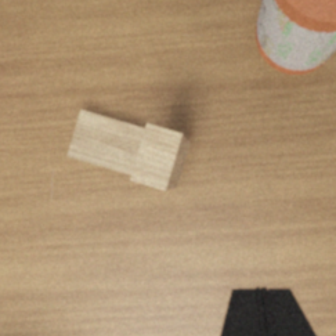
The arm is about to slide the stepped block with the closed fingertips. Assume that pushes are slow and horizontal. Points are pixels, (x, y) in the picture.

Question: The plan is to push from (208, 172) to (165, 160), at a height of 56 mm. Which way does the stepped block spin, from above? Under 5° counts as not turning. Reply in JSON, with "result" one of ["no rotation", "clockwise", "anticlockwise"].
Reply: {"result": "no rotation"}

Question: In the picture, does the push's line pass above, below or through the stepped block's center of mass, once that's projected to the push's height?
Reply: Through it

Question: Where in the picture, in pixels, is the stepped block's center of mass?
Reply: (148, 154)

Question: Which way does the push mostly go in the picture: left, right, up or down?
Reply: left
